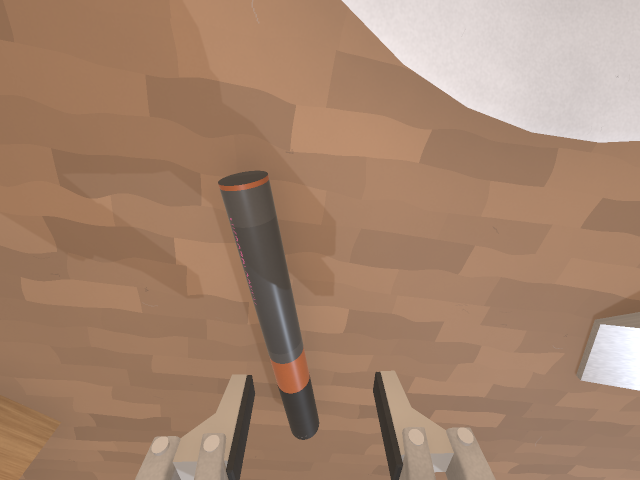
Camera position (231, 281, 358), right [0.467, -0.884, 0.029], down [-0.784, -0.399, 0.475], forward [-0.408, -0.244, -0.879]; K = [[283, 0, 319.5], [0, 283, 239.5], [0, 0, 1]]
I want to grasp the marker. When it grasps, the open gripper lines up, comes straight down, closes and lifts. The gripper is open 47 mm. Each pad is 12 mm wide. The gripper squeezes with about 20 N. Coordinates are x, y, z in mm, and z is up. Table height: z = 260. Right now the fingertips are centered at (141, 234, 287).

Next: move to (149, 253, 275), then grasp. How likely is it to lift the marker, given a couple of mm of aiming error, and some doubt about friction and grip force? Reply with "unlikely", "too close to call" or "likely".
unlikely

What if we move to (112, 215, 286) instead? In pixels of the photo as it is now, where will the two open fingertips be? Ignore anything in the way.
(269, 430) and (372, 427)

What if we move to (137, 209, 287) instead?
(307, 406) and (418, 403)

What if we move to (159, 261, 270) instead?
(214, 298) and (333, 296)

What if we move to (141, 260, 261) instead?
(208, 314) and (313, 312)

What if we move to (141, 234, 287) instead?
(252, 383) and (372, 380)

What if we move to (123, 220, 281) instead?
(270, 402) and (375, 399)
